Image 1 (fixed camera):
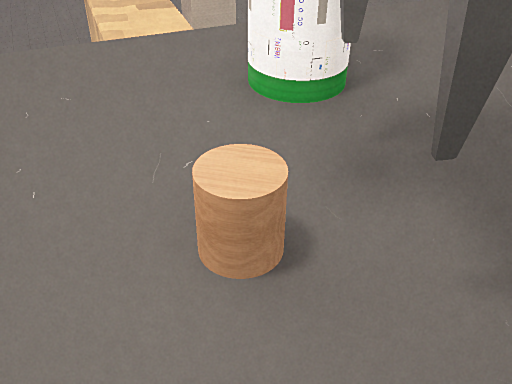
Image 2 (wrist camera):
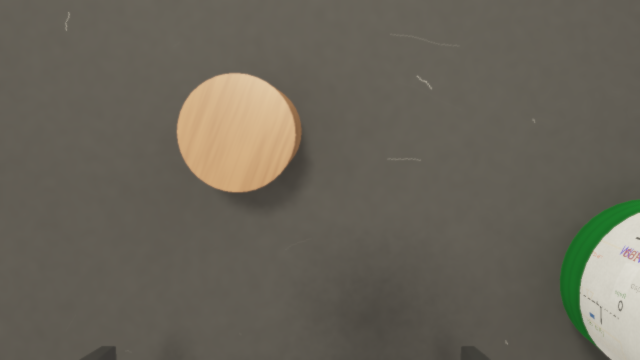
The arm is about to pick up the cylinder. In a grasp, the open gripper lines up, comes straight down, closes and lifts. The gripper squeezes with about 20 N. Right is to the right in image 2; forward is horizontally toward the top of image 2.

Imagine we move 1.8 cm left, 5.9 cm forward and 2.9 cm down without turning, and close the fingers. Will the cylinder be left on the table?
No.

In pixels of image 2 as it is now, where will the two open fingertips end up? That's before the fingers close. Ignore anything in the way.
[91, 137] and [385, 137]

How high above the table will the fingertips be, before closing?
3.1 cm
